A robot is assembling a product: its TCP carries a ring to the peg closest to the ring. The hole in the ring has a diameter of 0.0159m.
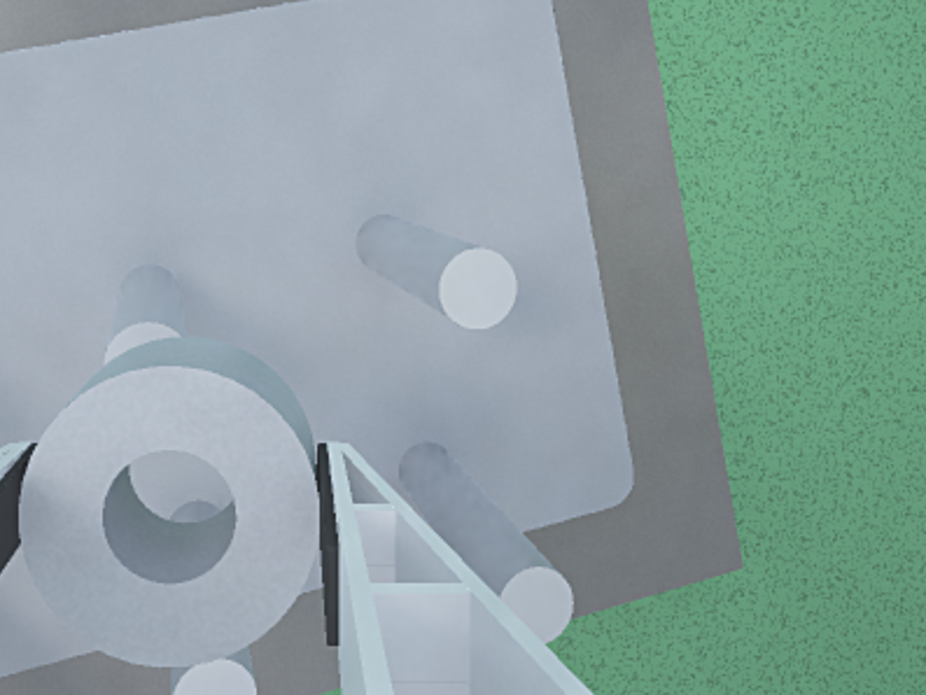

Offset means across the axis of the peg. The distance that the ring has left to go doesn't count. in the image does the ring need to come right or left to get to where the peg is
left

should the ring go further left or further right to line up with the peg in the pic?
further left

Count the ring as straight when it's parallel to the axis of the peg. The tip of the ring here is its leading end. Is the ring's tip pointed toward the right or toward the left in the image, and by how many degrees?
Toward the right, 9°

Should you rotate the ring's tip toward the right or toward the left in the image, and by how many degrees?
Toward the left, 9°

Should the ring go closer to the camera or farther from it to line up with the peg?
Closer

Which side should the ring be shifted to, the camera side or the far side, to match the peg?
The camera side, 4.8 mm.
